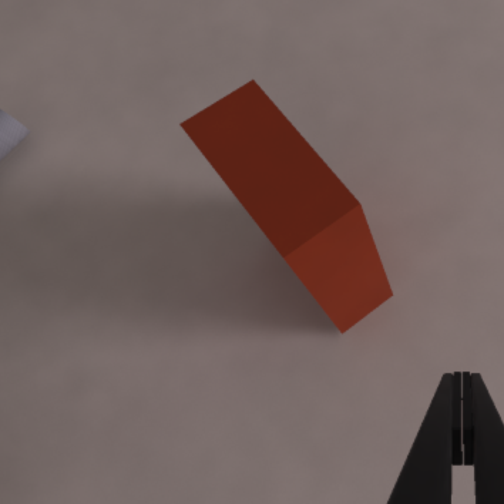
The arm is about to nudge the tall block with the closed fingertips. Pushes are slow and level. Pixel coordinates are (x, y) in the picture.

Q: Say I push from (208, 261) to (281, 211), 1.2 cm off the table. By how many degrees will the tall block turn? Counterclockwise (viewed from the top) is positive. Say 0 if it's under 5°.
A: -22
